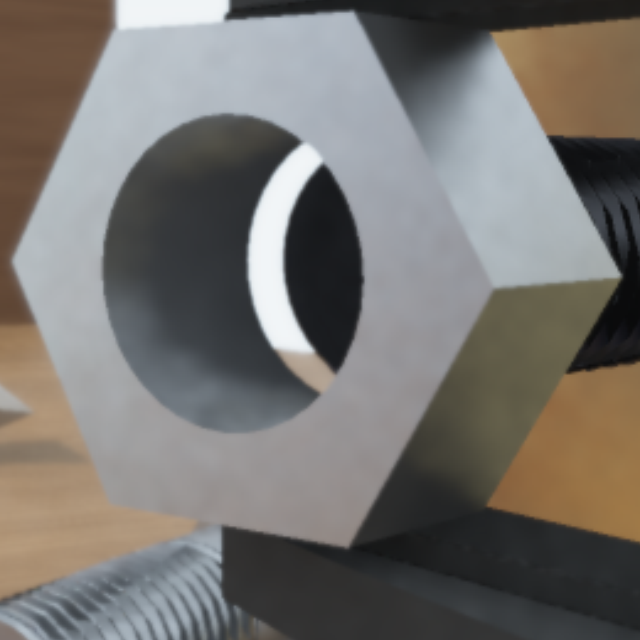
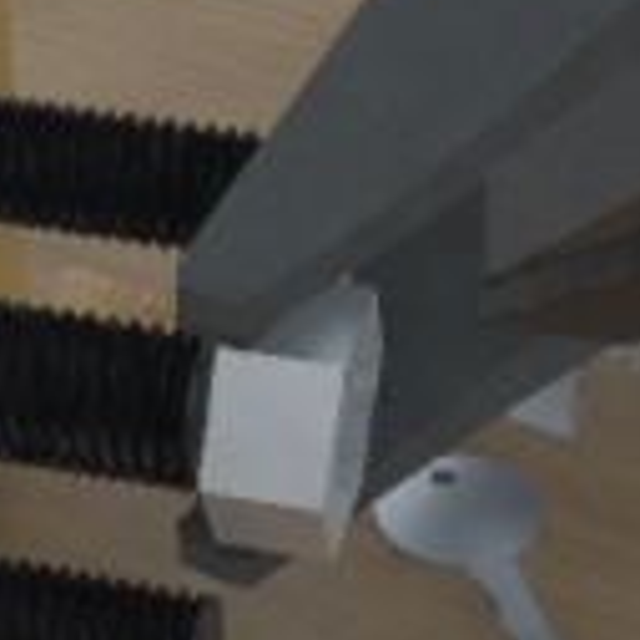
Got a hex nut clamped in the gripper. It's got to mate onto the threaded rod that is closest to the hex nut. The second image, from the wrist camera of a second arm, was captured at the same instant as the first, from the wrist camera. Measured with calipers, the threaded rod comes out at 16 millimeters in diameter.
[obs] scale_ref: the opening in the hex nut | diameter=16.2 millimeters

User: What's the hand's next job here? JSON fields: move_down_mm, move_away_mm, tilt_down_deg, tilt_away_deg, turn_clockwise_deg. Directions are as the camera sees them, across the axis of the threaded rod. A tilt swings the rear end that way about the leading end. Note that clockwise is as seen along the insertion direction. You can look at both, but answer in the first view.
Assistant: {"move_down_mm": 0.0, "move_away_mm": 0.1, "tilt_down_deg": 0, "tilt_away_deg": 0, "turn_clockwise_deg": 0}
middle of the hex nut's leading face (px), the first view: [367, 264]
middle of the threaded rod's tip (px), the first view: [389, 263]
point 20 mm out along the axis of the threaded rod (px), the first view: [174, 275]
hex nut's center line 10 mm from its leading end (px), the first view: [265, 270]
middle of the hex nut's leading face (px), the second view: [232, 407]
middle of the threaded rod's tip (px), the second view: [211, 404]
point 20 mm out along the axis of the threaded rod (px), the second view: [389, 433]
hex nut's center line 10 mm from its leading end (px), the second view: [321, 422]
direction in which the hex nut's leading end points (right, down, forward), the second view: [-0.96, -0.20, 0.19]
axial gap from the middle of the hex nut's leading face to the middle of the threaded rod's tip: 2.4 mm
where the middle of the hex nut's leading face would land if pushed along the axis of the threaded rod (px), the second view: [211, 403]
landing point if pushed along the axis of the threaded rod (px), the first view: [390, 263]
